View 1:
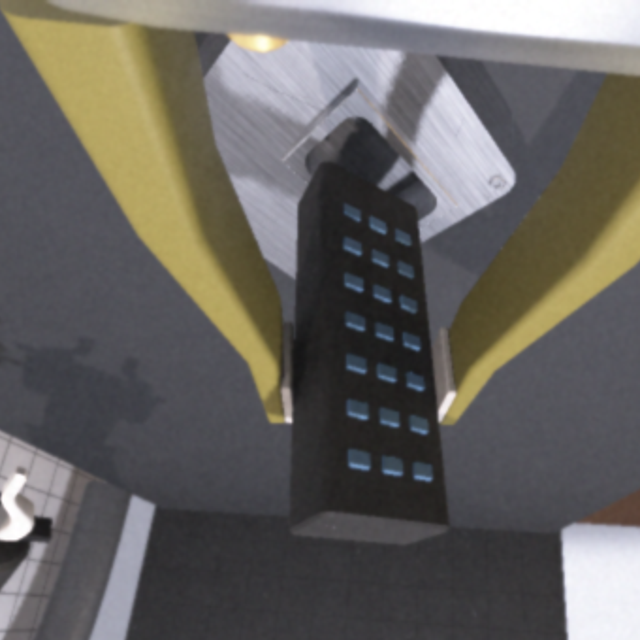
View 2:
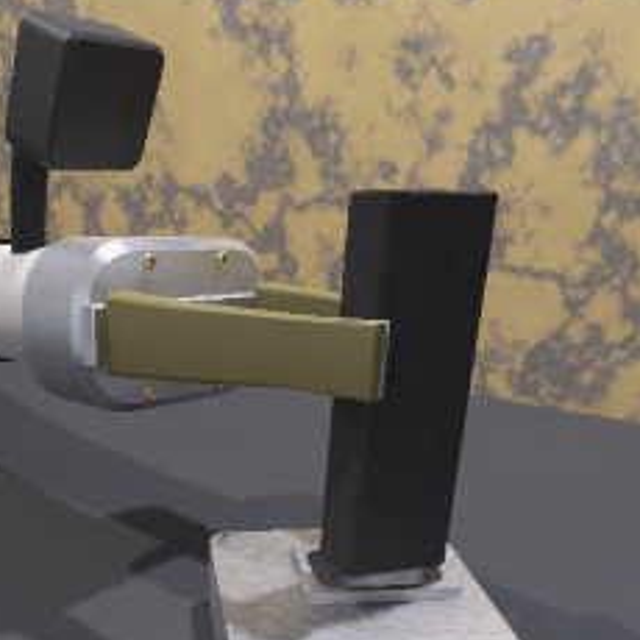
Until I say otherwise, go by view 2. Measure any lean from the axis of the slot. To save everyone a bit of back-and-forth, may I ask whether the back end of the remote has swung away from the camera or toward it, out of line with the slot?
Away

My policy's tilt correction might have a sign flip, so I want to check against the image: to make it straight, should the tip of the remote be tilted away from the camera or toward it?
The tip should be tilted away from the camera.

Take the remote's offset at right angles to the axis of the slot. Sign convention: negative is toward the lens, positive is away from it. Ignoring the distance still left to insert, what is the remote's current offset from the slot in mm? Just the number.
-6

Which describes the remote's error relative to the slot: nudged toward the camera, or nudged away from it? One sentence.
It's nudged toward the camera.

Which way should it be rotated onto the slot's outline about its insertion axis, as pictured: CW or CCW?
CW

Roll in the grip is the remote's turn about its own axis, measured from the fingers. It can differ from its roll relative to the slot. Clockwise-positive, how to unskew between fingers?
-26°

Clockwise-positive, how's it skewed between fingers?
+26°

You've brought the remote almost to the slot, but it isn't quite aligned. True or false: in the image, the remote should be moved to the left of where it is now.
True

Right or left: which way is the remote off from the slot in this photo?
It's off to the right.
